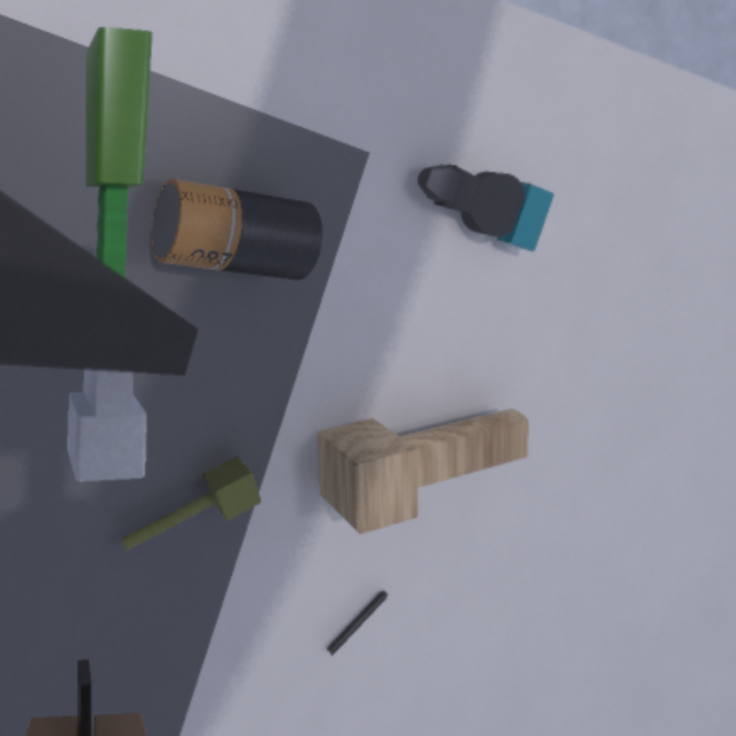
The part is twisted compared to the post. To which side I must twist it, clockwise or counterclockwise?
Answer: Clockwise
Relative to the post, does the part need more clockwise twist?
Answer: Yes.
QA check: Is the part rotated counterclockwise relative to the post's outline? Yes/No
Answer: Yes
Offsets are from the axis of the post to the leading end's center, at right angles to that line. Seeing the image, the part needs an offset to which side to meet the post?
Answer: The left
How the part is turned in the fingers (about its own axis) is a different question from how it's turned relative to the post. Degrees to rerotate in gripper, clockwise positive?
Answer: -23°
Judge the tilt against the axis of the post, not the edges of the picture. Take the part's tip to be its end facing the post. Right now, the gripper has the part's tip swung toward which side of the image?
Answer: Left
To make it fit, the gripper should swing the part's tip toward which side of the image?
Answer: Right
